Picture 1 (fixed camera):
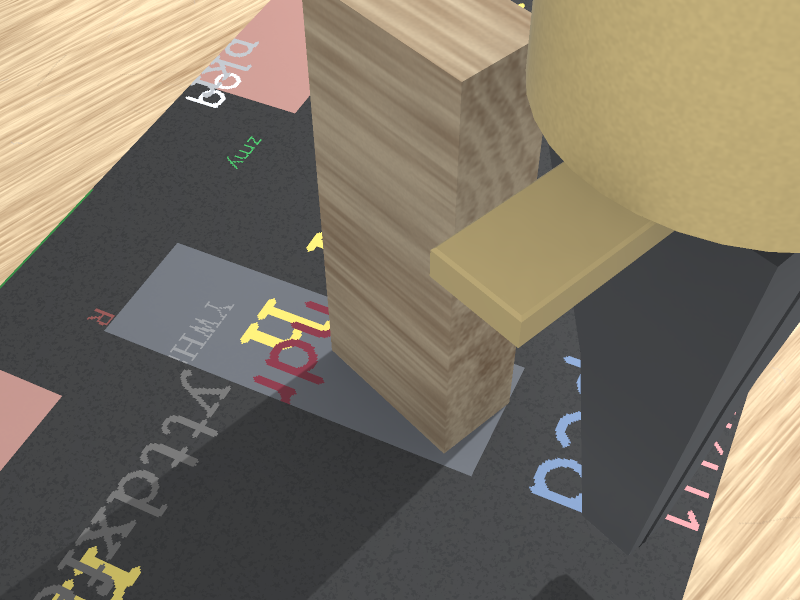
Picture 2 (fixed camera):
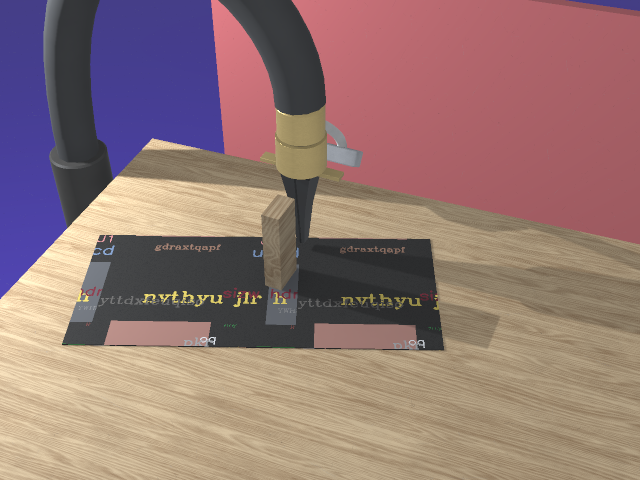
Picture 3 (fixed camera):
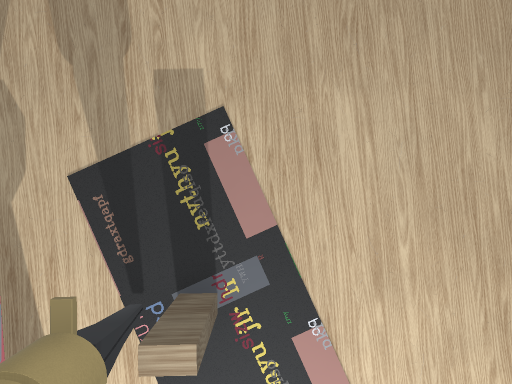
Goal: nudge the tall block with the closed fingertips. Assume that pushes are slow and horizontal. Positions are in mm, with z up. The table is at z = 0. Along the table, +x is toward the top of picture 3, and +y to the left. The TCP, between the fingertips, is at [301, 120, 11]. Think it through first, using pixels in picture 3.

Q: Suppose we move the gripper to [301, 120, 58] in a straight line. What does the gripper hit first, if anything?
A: Path of the gripper's tip: [136, 308] to [117, 326]
Height above the table: 11 mm to 58 mm
Nothing is in the way.
Answer: Nothing
